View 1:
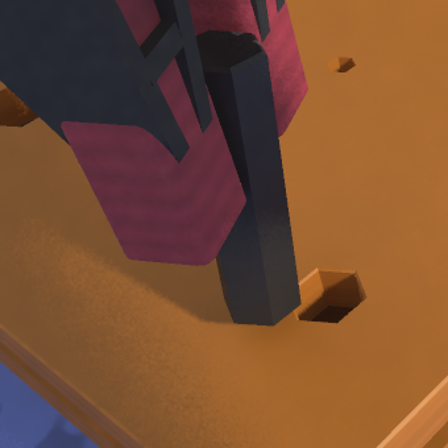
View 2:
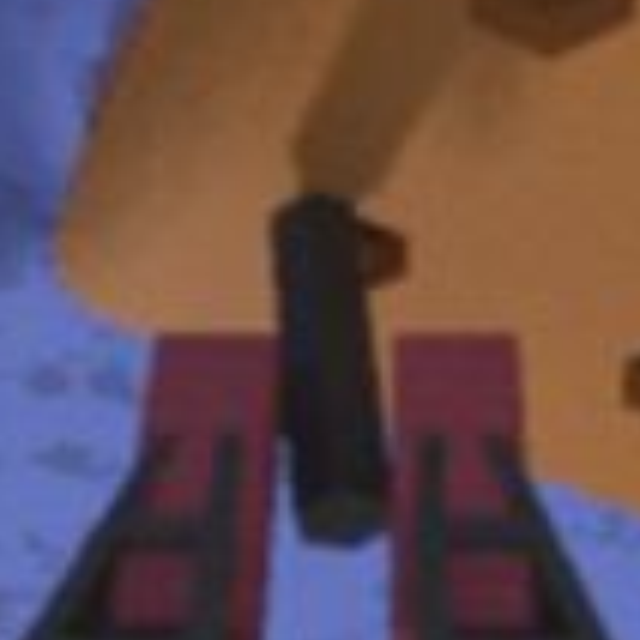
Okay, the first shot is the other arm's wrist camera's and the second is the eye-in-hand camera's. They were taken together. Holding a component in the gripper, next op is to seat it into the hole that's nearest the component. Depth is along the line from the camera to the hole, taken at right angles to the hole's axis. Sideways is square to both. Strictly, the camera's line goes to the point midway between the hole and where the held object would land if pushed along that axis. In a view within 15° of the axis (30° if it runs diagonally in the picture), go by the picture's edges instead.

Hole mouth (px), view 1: (327, 294)
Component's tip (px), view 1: (263, 303)
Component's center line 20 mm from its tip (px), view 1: (240, 169)
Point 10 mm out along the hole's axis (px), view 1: (311, 239)
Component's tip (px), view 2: (315, 222)
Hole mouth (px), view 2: (364, 256)
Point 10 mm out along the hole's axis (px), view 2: (361, 327)
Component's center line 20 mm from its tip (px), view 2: (331, 384)
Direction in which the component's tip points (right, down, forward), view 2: [-0.11, -0.78, 0.62]
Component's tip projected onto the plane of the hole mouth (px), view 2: (316, 206)
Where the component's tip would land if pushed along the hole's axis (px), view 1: (267, 316)
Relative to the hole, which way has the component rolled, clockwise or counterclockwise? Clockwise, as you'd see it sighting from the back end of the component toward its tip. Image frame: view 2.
Counterclockwise
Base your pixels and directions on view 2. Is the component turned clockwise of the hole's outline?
No.
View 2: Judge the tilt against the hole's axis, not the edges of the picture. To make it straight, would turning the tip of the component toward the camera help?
No
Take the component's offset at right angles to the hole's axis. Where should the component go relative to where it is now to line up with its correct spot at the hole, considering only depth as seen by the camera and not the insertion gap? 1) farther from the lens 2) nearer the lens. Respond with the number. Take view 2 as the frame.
1
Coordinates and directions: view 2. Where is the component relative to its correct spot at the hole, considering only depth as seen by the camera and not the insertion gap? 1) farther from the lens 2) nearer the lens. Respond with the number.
2
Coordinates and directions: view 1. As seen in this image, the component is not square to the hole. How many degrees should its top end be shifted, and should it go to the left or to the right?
7 degrees, to the left
